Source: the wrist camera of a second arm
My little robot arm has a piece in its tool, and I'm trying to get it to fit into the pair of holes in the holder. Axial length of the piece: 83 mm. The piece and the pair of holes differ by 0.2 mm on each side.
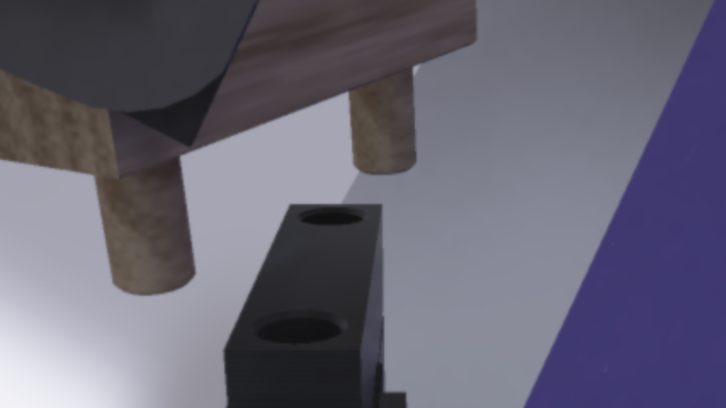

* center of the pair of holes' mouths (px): (318, 262)
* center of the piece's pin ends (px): (285, 217)
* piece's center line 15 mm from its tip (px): (272, 81)
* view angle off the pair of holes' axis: 73°
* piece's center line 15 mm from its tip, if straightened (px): (278, 79)
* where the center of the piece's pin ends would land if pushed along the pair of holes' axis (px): (287, 270)

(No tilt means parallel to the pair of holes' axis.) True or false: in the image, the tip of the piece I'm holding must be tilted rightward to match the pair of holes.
False

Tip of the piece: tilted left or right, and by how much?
Right by 2°

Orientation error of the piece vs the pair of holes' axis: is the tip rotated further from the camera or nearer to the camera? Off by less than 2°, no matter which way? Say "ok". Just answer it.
further

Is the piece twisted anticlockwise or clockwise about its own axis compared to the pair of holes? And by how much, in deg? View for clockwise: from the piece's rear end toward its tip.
30° clockwise

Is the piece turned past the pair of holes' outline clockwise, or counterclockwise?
clockwise

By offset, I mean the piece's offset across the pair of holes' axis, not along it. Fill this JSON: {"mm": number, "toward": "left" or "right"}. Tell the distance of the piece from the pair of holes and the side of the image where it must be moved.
{"mm": 3.5, "toward": "right"}

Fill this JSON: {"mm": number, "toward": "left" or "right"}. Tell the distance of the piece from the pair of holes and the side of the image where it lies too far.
{"mm": 3.5, "toward": "left"}

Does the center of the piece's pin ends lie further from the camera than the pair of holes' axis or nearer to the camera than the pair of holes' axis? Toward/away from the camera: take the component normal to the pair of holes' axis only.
nearer

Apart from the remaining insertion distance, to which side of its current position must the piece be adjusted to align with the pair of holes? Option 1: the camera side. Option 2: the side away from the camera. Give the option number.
2
